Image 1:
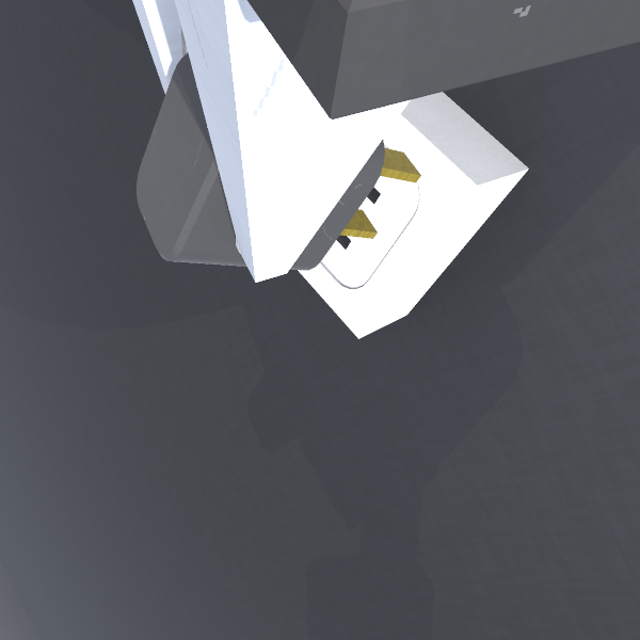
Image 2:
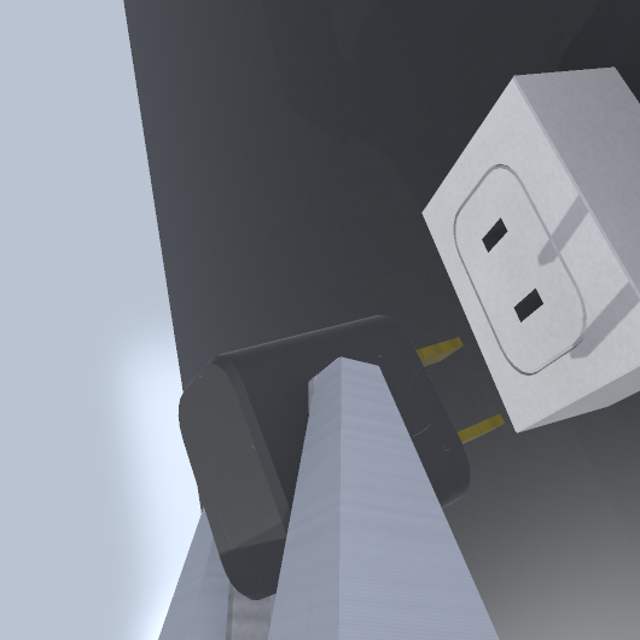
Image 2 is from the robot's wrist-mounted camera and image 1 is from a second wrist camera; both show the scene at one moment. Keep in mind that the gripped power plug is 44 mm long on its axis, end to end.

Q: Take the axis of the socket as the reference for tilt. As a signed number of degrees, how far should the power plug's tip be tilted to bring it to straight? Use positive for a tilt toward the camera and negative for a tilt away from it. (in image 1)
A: -4°
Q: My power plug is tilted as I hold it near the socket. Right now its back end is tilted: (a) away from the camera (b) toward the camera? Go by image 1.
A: a
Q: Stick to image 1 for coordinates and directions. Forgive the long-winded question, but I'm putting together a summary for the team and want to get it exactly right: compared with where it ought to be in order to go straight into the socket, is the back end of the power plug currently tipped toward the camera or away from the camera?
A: Away
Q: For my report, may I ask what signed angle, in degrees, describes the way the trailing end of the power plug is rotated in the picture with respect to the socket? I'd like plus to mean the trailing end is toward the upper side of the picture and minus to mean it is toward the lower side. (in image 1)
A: +18°
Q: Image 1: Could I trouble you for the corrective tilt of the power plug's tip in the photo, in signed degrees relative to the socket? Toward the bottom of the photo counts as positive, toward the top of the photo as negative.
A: -18°
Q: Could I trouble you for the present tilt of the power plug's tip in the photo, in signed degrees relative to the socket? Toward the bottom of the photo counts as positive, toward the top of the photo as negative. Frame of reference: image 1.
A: +18°
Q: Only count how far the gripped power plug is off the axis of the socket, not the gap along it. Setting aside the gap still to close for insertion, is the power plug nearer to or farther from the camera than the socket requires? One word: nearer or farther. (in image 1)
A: nearer
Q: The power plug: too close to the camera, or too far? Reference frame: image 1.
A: Too close
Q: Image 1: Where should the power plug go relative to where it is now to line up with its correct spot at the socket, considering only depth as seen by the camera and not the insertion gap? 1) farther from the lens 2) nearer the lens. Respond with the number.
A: 1
